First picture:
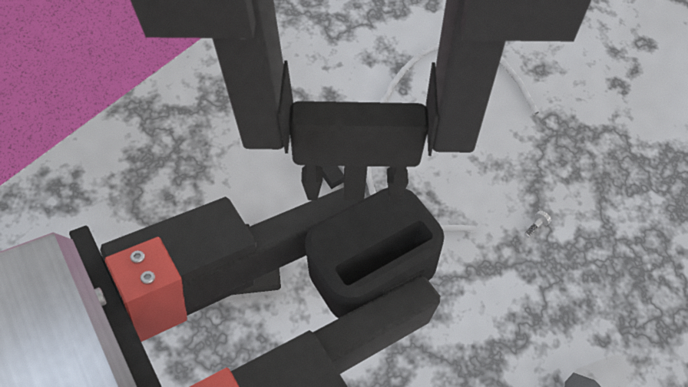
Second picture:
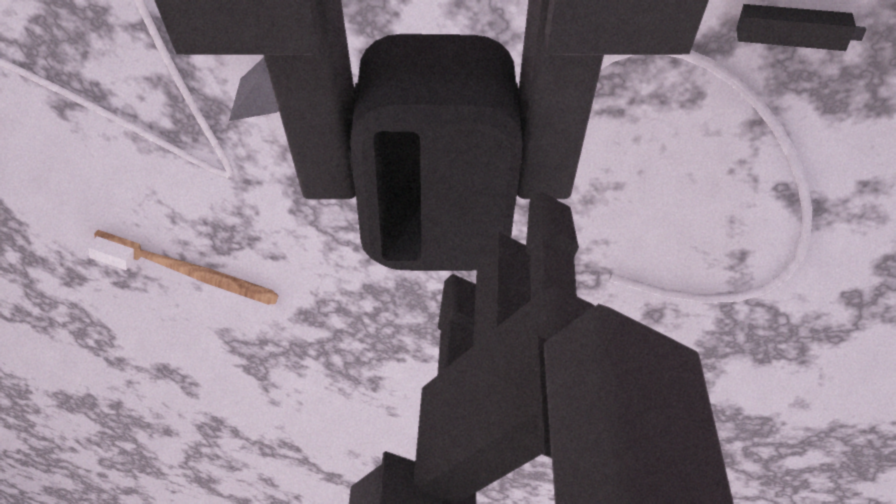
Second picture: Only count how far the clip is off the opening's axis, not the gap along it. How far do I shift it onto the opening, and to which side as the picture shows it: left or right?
18.5 mm to the left
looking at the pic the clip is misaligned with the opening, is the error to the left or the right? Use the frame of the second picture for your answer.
to the right
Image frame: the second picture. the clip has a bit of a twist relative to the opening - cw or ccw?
cw
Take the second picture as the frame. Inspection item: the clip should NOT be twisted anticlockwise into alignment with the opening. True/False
False
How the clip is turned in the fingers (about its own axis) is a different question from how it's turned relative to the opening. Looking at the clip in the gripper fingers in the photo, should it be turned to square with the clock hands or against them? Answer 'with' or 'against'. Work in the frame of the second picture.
with
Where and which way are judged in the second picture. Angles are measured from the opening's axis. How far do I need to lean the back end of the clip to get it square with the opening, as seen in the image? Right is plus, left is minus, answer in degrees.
3°
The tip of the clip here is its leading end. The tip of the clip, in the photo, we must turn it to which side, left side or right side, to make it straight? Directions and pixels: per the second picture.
left
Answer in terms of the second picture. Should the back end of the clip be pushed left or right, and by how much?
Right, 3°
